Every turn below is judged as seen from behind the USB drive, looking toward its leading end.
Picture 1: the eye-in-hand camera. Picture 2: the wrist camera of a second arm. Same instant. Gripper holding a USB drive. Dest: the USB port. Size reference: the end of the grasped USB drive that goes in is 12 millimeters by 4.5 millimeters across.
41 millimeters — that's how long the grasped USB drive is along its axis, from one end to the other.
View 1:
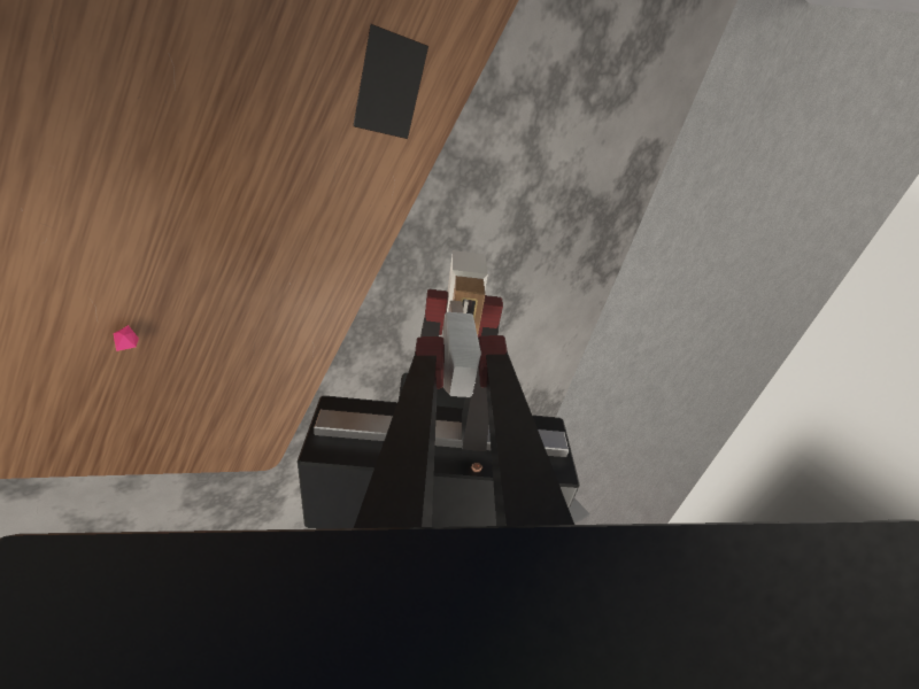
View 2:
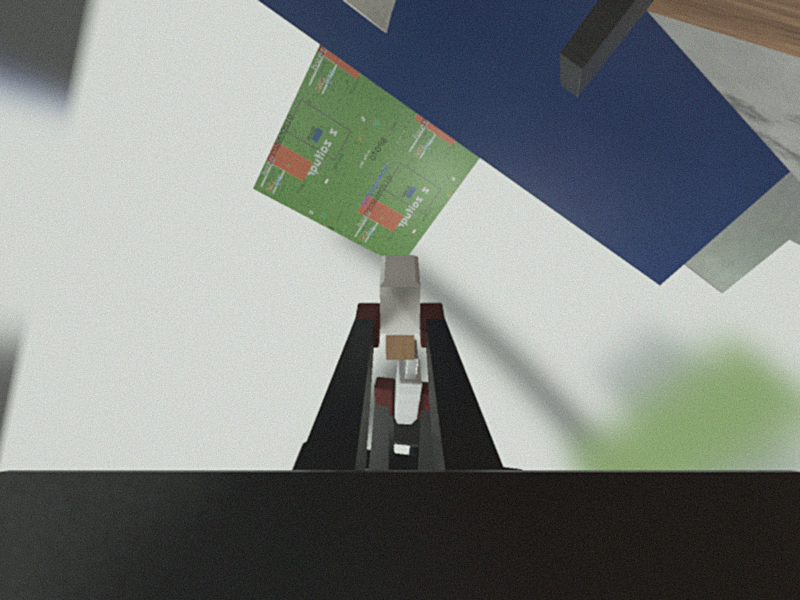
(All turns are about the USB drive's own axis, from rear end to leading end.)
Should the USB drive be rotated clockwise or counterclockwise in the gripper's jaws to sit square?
Counterclockwise
